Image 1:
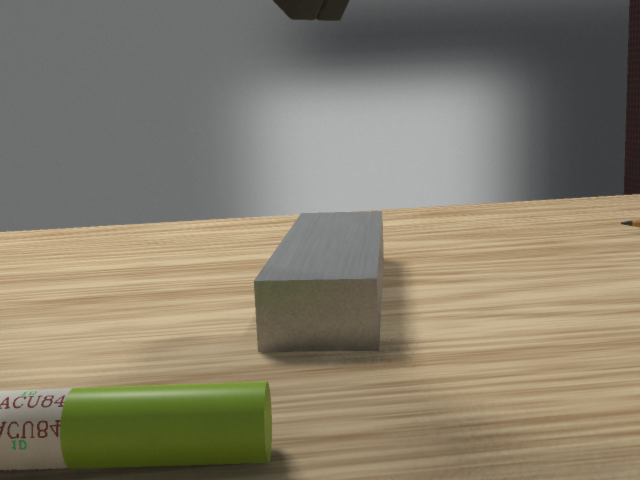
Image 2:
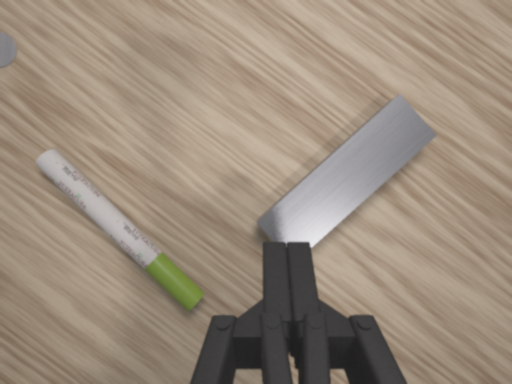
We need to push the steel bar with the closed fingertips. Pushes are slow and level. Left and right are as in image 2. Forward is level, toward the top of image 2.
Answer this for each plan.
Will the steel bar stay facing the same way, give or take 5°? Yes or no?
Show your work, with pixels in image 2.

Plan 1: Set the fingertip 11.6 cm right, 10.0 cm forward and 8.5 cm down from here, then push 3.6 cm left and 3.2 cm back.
Center of mass: (342, 179)
Path: (455, 77) to (399, 128)
Looking along the push, its line passes 0.1 cm right of the center of mass.
That leaves almost no lever to turn it.
Answer: Yes
